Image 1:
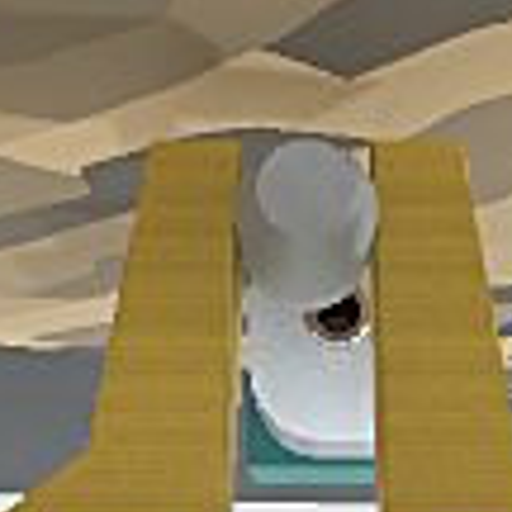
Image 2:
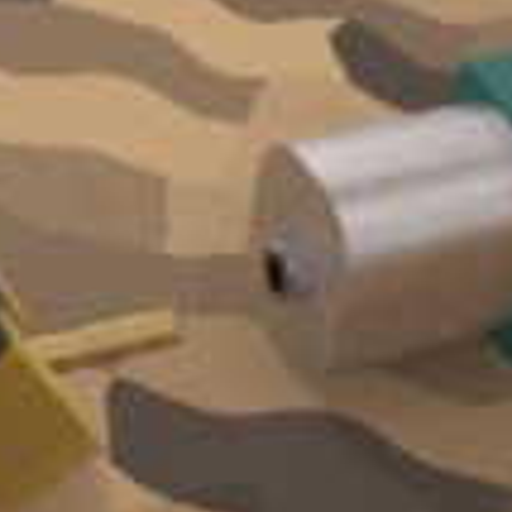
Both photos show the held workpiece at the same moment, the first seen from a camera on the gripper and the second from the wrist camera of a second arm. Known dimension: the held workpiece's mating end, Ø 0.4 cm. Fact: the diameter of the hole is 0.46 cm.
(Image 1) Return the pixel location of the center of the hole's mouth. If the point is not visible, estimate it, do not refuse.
(338, 311)
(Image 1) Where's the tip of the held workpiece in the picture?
(305, 283)
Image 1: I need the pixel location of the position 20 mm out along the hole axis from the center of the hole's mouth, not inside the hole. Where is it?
(341, 275)
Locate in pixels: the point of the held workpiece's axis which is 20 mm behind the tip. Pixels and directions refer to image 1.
(305, 242)
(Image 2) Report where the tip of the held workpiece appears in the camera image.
(176, 326)
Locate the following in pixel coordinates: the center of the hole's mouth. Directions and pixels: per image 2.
(275, 275)
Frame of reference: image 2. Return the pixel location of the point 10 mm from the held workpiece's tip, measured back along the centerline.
(87, 347)
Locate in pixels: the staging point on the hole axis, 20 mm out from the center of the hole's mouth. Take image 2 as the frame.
(104, 317)
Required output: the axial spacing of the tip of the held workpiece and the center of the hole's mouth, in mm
13.3
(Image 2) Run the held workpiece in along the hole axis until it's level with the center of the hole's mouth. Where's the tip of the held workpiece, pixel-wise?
(289, 297)
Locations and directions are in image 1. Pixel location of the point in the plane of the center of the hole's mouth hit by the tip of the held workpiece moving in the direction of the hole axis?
(306, 306)
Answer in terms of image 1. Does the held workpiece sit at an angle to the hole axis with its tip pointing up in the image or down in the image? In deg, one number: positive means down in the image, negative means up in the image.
-1
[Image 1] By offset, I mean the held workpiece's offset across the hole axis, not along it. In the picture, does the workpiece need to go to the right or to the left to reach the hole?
It needs to go to the right.
